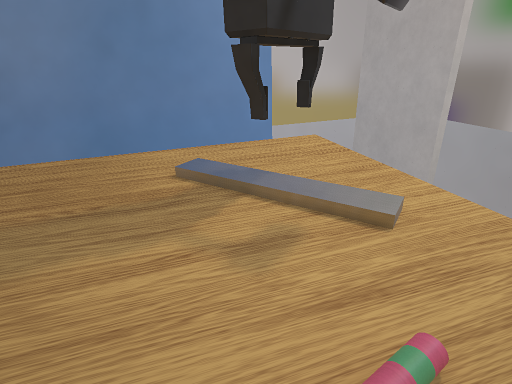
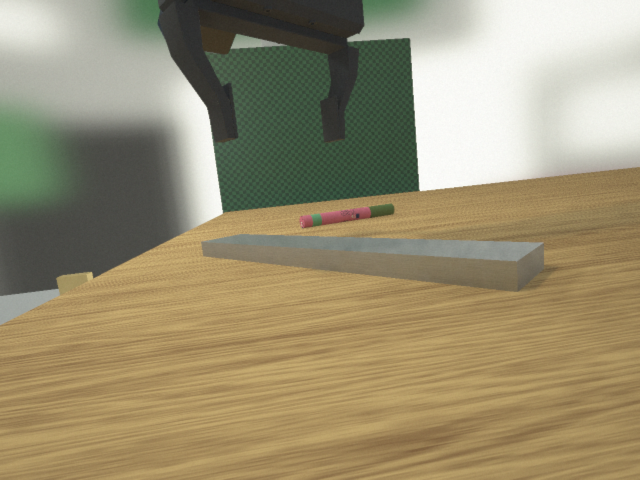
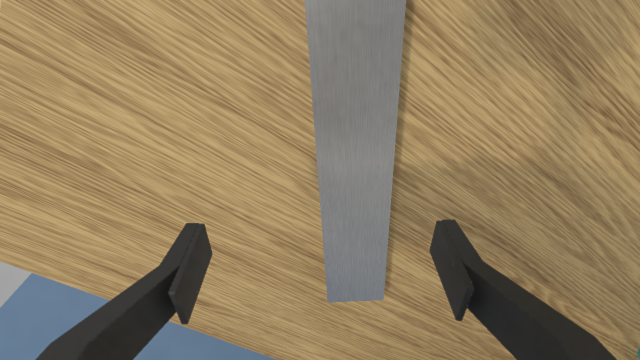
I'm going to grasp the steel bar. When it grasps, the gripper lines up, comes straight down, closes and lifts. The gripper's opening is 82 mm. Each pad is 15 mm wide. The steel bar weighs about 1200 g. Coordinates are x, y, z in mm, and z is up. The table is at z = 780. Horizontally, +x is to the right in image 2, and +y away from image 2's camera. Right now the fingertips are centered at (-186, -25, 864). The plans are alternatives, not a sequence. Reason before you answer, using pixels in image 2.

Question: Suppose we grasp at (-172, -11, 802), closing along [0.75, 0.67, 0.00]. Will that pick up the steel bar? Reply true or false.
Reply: Open fingertips: (269, 240) and (357, 221)
Their height above the table: 22 mm
Way in: clear.
Between the pads: nothing. They close 9 mm short of it.
Answer: false

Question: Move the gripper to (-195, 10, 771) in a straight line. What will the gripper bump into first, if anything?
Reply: Path of the gripper's tip: (287, 140) to (293, 269)
Height above the table: 84 mm to -9 mm
After 91 mm, a finger hits the table at (325, 248).
Answer: The table

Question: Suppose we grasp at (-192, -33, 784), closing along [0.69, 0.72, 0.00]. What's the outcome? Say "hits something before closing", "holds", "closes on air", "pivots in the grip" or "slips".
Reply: Open fingertips: (238, 279) and (332, 251)
Their height above the table: 4 mm
Way in: a finger hits the steel bar at (325, 238).
Answer: hits something before closing

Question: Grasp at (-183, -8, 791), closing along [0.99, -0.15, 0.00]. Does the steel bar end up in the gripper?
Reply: Open fingertips: (250, 250) and (362, 241)
Their height above the table: 11 mm
Way in: a finger hits the steel bar at (362, 238).
Answer: No.

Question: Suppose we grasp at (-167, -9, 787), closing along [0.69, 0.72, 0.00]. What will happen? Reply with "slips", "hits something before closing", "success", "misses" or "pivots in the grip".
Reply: Open fingertips: (284, 261) and (361, 239)
Their height above the table: 7 mm
Way in: clear.
The fingers overlap it by 6 mm from their tips.
Width at the pads: 43 mm
Once gripped, the pads press on it head-on.
Weight: about 1200 g
Center of mass: (324, 251), 2 mm horizontally from the middle of where it's gripped
The pads can hold that.
Answer: success
